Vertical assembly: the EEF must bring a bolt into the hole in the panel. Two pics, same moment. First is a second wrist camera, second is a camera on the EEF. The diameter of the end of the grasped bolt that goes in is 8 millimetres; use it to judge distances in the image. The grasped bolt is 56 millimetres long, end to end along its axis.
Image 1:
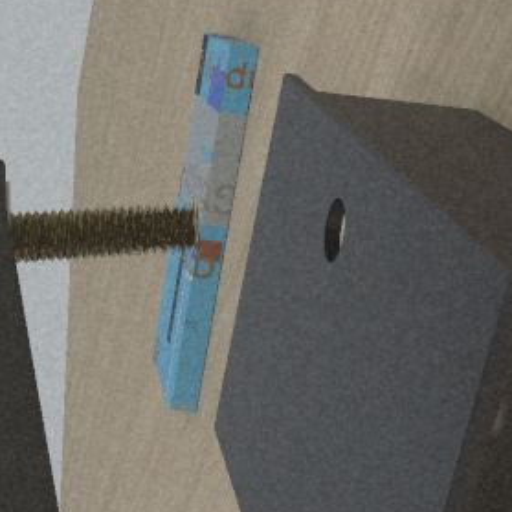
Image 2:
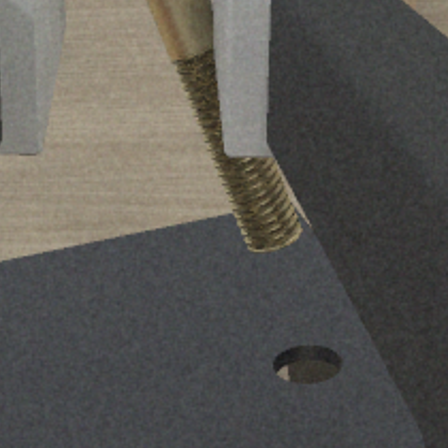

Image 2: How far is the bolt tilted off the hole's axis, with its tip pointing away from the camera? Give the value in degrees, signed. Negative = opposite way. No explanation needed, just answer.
-3.8
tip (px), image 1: [198, 227]
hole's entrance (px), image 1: [334, 230]
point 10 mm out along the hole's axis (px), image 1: [265, 222]
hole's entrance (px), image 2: [307, 363]
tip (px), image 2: [275, 239]
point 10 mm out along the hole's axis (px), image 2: [300, 300]
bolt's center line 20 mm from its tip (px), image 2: [221, 106]
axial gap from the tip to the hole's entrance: 19 mm
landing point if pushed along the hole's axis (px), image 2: [289, 363]
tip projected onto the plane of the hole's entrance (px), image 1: [329, 241]
